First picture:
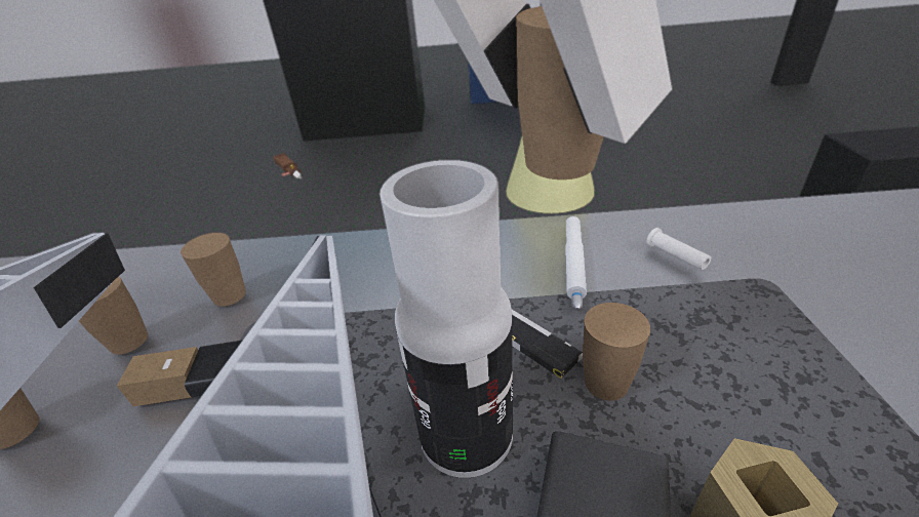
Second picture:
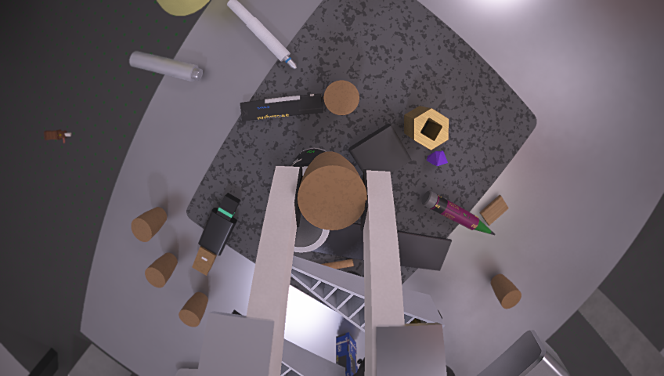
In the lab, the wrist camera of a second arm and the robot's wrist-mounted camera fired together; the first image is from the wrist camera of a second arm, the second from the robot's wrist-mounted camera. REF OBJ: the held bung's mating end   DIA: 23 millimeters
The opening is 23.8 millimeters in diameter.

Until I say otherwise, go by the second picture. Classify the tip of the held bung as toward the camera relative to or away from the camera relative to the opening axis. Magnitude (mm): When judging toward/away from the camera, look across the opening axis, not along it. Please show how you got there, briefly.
The second picture: leading end at (329, 170), opening at (299, 226)
The first picture: leading end at (559, 162), opening at (438, 184)
Let g be the gap along the axis, d the offset away from the second picture's camera, and s the offset to the right in the second picture
s ≈ 8.9 mm
In the second picture it looks -28.2 mm out along the axis: 0.45 g + 0.89 d - 0.06 s = -28.2
In the first picture it looks 2.4 mm out along the axis: 0.89 g - 0.17 d - 0.42 s = 2.4
Solving: g = 0.9 mm, d = -31.5 mm
=> toward, 31.5 mm
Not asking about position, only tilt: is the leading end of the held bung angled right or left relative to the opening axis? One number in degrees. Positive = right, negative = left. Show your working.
Leading end at (329, 170)
30 mm back along its center line: (331, 193)
If it were straight, that would be at (327, 192)
The difference has a component of 4.5 px right
At about 2.73 px/mm, that's 4.5 / 2.73 = 1.6 mm
Its tail end leans asin(1.6 / 30) = 3° that way, so its leading end points left
=> -3
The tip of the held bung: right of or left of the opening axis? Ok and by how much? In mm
right, 8.9 mm
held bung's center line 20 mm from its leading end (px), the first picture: (566, 87)
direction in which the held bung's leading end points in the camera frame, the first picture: [0.06, 0.77, 0.63]
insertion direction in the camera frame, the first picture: [0.07, 0.80, 0.59]
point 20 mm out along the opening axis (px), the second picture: (293, 246)
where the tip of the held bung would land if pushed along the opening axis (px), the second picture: (329, 170)
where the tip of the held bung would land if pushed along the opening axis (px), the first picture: (559, 166)
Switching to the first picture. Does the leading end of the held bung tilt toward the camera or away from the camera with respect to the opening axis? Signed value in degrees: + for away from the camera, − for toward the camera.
+3
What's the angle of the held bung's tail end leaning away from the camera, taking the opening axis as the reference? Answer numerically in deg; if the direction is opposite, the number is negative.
-3
